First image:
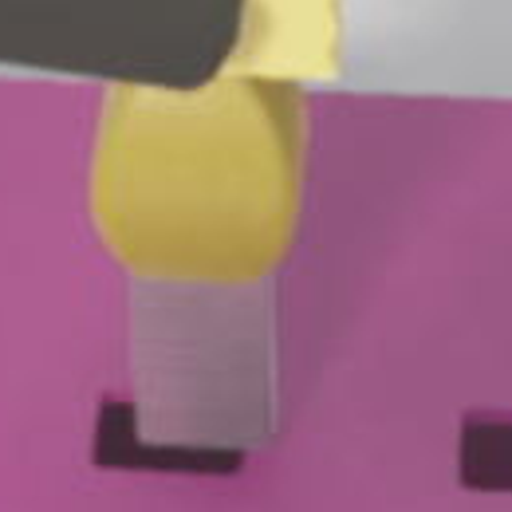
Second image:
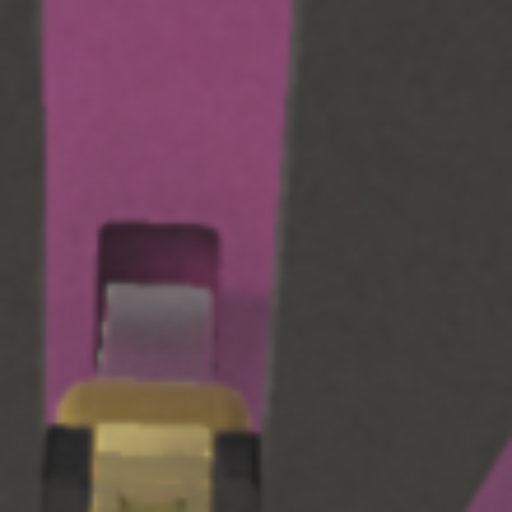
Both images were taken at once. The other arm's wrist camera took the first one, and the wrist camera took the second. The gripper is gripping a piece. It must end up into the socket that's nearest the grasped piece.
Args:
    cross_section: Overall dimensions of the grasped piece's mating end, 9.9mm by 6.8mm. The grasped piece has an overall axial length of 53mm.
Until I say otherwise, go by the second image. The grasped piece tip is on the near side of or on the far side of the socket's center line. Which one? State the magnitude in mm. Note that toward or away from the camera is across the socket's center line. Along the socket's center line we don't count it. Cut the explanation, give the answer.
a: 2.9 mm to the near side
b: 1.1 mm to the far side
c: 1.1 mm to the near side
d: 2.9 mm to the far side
d

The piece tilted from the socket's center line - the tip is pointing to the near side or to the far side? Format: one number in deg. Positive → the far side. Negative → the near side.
0.0

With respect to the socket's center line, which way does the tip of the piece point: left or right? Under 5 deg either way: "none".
none

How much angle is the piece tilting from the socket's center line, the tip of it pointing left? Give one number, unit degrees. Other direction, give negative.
0.0
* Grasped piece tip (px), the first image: [207, 414]
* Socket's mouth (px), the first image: [169, 430]
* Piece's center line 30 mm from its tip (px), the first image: [197, 105]
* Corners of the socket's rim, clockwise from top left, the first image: [101, 386], [250, 394], [240, 476], [88, 467]
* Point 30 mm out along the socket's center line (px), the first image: [156, 126]
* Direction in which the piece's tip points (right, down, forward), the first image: [0.06, 0.72, 0.69]
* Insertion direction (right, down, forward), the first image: [0.06, 0.72, 0.69]
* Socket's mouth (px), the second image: [157, 303]
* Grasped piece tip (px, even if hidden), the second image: [156, 353]
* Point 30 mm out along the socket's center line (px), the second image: [151, 481]
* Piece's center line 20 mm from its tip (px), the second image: [152, 472]
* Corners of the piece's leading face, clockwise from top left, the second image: [109, 285], [208, 289], [202, 420], [105, 417]
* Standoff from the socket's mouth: 1.9 mm
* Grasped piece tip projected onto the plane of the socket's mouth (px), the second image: [156, 343]
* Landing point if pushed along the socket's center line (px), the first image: [208, 432]

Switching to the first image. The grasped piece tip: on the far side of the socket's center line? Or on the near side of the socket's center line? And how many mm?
Near side, 0.3 mm
